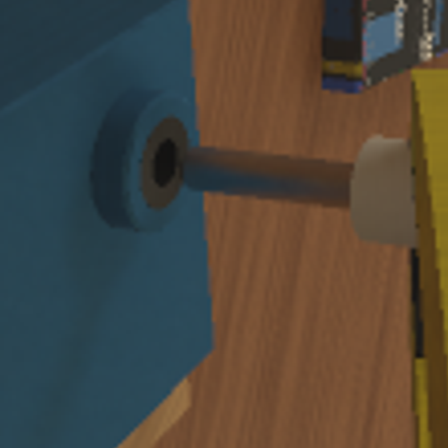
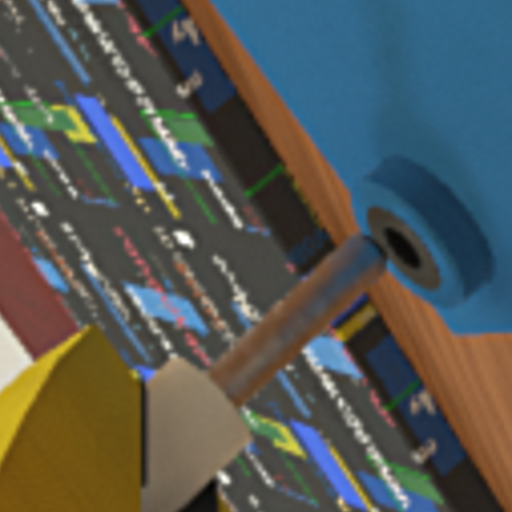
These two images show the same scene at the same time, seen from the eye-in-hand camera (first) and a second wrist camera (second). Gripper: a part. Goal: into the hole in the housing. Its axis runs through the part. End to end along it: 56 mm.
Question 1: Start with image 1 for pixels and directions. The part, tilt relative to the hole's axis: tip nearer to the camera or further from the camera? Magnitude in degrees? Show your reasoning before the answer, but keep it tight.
If it were straight, the part would be seen about 61° from end-on
It's seen about 60° from end-on
Its rear end leans 61 - 60 = 1° nearer to the camera, so its tip points further from the camera
Answer: 1° further
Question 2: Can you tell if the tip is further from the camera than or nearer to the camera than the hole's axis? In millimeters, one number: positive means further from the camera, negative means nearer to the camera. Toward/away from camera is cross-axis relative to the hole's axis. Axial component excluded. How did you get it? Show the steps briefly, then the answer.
Image 1: tip at [188, 167], hole at [164, 163]
Image 2: tip at [374, 248], hole at [403, 248]
Let g be the gap along the axis, d the offset away from image 1's camera, and s the offset downward in image 1
s ≈ 0.0 mm
In image 1 it looks 2.1 mm out along the axis: 0.87 g + 0.5 d = 2.1
In image 2 it looks -1.5 mm across the axis (down is positive): -0.66 d - 0.75 s = -1.5
Solving: g = 1.1 mm, d = 2.3 mm
Answer: 2.3
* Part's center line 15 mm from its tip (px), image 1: [339, 185]
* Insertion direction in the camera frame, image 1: [-0.91, -0.08, 0.41]
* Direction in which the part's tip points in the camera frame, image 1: [-0.91, -0.03, 0.42]
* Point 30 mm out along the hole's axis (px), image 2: [114, 494]
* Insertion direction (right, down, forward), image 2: [0.75, -0.61, 0.26]
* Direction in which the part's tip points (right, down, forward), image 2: [0.72, -0.64, 0.25]
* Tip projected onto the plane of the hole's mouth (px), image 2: [385, 238]
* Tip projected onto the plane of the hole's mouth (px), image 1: [177, 165]
